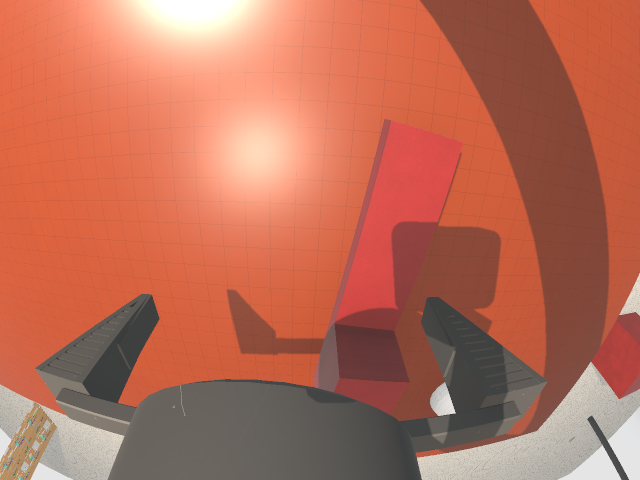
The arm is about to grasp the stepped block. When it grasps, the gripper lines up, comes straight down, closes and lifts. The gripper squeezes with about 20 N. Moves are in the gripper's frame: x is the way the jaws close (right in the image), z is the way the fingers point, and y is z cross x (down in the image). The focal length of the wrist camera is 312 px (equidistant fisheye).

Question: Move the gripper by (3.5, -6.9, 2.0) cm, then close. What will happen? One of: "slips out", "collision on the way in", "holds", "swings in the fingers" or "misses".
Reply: misses
